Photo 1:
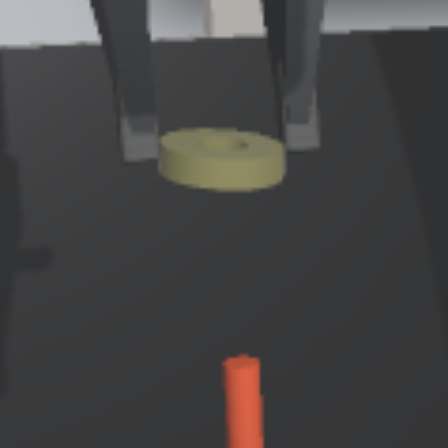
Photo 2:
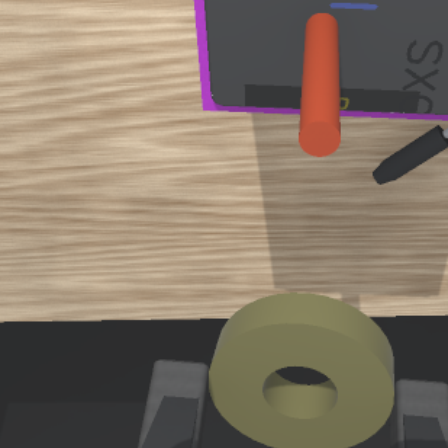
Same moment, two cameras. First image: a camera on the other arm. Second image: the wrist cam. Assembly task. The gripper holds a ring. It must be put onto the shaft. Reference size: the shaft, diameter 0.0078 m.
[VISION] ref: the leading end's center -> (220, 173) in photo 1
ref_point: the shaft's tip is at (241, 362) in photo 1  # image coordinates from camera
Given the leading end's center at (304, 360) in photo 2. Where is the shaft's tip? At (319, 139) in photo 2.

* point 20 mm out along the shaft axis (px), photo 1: (236, 273)
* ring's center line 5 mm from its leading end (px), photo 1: (222, 151)
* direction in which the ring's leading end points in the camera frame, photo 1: [-0.09, 0.94, 0.34]
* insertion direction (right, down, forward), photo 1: [0.02, 0.97, 0.26]
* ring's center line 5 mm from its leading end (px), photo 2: (301, 384)
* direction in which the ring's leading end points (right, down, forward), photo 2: [0.11, -0.58, 0.81]
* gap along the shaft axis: 39.3 mm
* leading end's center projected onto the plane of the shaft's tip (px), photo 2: (310, 201)
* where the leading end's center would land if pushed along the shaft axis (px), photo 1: (229, 342)
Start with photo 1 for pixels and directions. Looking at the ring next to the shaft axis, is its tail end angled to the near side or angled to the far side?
near side
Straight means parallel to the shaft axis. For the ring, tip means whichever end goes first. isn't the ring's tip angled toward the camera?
no
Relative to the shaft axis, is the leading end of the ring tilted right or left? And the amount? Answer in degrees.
5.9° left
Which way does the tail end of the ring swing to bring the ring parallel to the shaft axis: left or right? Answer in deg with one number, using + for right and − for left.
-5.9
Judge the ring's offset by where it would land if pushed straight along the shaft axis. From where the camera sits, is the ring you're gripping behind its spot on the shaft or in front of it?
Behind
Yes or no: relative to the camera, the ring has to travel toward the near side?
Yes
